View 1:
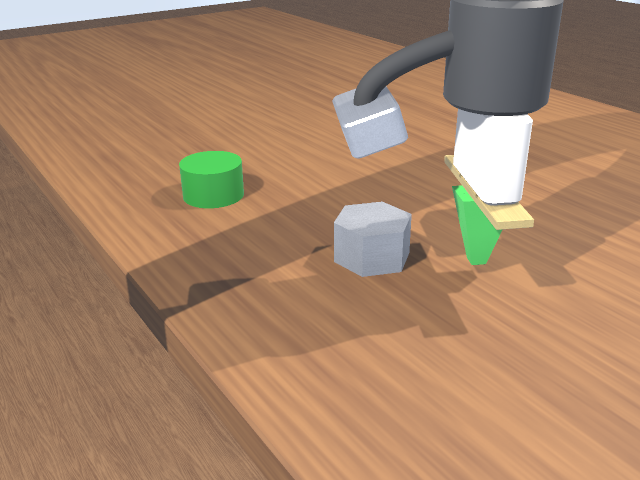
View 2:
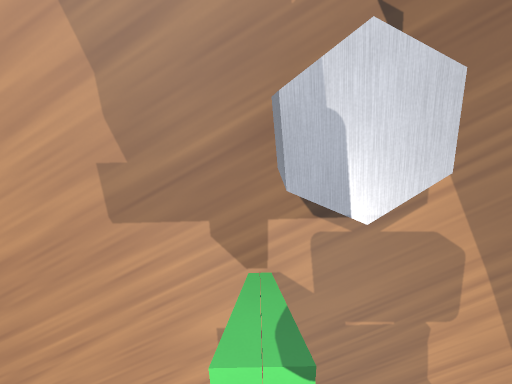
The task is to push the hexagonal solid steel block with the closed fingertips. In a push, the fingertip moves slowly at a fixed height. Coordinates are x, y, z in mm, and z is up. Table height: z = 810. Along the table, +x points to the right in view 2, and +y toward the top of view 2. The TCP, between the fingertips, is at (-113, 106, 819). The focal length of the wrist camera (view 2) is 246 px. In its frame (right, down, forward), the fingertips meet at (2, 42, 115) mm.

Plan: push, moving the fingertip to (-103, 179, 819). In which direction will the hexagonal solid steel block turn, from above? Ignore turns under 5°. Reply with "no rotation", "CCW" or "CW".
CW
